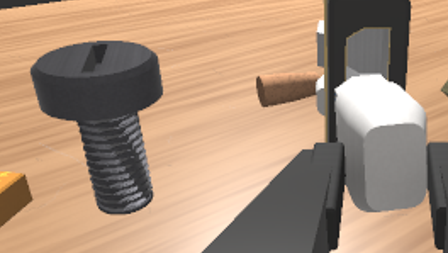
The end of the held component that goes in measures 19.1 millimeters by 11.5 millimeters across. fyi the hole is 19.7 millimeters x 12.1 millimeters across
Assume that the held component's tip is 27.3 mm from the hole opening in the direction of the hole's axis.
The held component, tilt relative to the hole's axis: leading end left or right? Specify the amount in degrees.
left, 8 degrees
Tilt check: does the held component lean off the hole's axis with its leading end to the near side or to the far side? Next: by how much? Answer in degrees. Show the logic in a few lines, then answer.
Leading end at (359, 113)
30 mm back along its center line: (385, 152)
If it were straight, that would be at (369, 177)
The difference has a component of 20.2 px to the near side
At about 4.19 px/mm, that's 20.2 / 4.19 = 4.8 mm
Its tail end leans asin(4.8 / 30) = 9° that way, so its leading end points to the far side
So: far side, 9 degrees
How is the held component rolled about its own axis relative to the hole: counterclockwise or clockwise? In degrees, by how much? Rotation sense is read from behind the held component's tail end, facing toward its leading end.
counterclockwise, 3 degrees
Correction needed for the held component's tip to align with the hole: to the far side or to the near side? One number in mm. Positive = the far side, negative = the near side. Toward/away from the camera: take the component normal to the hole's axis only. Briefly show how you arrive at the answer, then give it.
Leading end at (359, 113), hole at (367, 61)
Gap along the axis ≈ 27.3 mm
Pushed straight in, it lands at (352, 72)
Its miss has a component of 7.6 px to the far side
Scale that way ≈ 3.22 px/mm
Offset = 7.6 / 3.22 = 2.4 mm
So: -2.4
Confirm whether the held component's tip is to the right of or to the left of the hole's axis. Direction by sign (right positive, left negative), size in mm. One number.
-5.0
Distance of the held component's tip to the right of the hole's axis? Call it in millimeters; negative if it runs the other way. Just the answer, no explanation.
-5.0
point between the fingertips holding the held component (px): (385, 159)
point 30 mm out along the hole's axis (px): (378, 105)
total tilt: 12 degrees
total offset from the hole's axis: 5.5 mm
